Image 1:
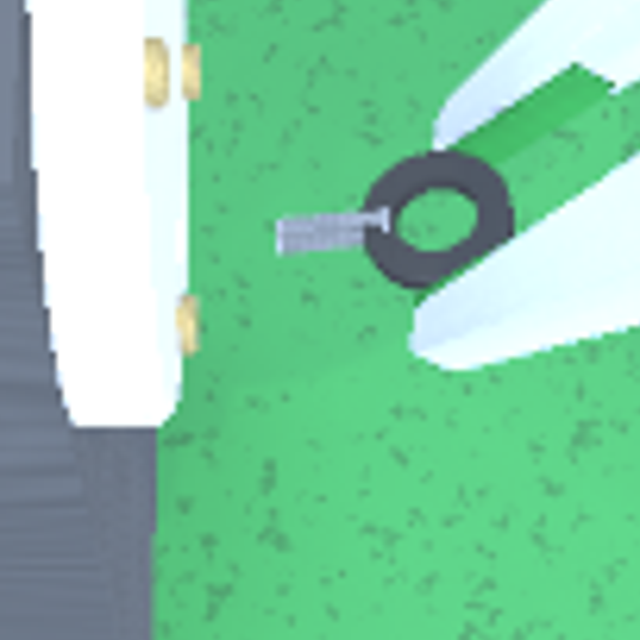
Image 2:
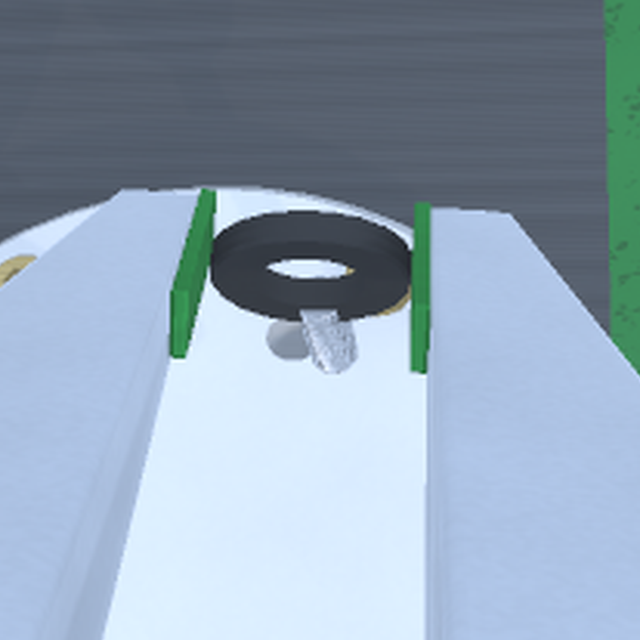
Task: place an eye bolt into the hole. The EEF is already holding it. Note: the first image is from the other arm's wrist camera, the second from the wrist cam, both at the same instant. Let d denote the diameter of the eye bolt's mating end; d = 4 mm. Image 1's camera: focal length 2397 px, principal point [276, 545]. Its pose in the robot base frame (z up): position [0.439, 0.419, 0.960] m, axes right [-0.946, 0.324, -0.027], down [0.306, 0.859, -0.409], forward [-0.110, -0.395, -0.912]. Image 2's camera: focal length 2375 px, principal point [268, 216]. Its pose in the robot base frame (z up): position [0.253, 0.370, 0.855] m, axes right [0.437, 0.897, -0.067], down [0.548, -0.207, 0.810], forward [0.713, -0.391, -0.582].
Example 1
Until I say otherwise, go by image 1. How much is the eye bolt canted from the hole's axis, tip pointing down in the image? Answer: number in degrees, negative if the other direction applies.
5
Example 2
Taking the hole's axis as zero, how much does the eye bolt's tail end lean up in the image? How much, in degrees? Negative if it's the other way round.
5
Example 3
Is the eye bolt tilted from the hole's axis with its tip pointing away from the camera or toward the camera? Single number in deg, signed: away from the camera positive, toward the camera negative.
8
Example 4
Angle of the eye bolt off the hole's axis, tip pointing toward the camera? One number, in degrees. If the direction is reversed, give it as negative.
-8
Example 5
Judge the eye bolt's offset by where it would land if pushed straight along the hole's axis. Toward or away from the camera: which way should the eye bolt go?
Away from the camera
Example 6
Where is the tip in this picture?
[278, 237]
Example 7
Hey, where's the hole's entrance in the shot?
[177, 241]
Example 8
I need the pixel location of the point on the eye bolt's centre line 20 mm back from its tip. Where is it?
[473, 216]
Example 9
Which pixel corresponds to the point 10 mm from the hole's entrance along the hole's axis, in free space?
[271, 239]
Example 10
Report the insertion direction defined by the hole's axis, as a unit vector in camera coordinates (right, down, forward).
[-1.00, 0.01, 0.02]
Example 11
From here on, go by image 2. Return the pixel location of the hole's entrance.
[295, 336]
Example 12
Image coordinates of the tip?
[334, 353]
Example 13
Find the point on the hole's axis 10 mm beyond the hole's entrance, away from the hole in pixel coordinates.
[281, 272]
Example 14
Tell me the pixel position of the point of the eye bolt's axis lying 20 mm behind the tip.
[304, 248]
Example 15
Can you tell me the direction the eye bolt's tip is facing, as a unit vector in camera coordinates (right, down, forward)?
[0.14, 0.45, 0.88]
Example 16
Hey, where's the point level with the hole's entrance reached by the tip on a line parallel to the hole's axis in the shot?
[347, 422]
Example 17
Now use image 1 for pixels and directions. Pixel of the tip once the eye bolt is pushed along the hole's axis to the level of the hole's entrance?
[170, 238]
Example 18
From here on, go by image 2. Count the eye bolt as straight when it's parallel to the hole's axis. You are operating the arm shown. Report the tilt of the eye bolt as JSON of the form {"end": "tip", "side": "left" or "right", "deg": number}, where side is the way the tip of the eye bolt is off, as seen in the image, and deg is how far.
{"end": "tip", "side": "right", "deg": 2}
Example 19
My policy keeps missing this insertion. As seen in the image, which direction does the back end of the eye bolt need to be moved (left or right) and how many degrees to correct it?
Right, 2 degrees
